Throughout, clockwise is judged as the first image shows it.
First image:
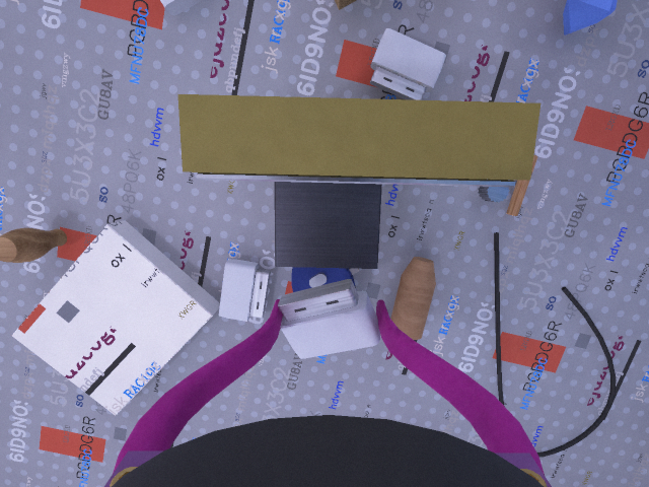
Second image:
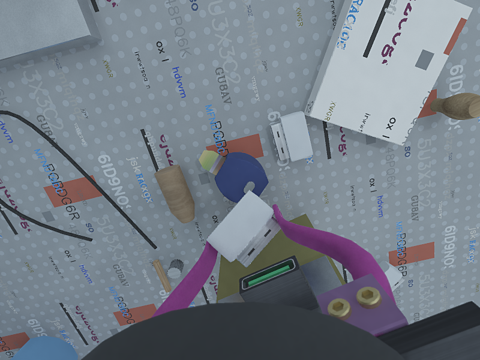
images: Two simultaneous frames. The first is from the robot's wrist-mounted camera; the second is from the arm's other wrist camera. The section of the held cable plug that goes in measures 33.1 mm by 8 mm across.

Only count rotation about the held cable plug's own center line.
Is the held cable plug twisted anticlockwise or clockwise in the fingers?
clockwise
